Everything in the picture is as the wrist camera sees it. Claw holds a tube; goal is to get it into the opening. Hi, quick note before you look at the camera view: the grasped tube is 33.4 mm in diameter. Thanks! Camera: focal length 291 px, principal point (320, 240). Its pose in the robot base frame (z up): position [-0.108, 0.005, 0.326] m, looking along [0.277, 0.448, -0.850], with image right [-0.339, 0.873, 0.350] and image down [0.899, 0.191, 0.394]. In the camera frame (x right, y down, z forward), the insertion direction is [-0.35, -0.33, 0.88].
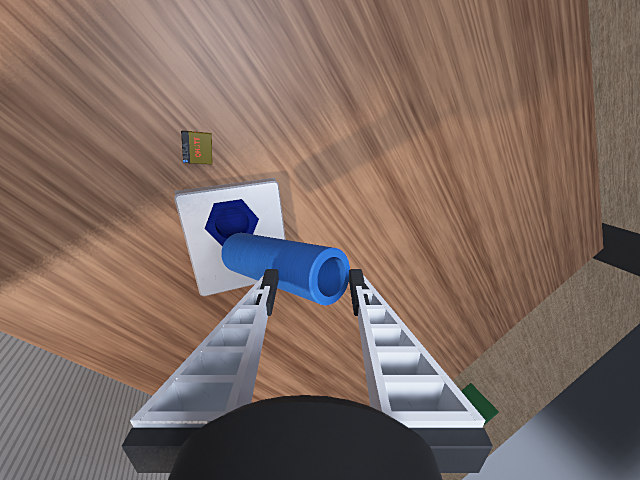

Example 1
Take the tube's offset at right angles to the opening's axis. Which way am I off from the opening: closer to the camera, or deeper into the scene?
Deeper into the scene.

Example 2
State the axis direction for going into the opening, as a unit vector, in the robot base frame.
[0.07, 0.03, -1.00]

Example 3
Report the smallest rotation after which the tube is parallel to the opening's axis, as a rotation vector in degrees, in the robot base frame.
[19, 17, 2]

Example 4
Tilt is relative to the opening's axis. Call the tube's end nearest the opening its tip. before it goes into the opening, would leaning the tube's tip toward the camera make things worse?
no

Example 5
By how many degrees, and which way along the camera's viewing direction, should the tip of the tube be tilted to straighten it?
6° toward the camera

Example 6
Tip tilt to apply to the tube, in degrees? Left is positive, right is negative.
-24°

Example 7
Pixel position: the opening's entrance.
(232, 223)

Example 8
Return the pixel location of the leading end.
(240, 252)

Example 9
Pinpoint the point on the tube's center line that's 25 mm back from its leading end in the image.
(255, 256)

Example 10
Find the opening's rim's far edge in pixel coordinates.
(236, 238)

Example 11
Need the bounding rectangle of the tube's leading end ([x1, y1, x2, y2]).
[221, 232, 257, 272]

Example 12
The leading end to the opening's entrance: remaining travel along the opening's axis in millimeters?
Can't tell exactly from this far: roughly 46 to 80 mm. A closer look would settle it.

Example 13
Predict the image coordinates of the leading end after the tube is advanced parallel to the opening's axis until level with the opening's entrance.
(233, 227)

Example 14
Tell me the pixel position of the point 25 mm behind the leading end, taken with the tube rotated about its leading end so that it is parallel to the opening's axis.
(243, 264)
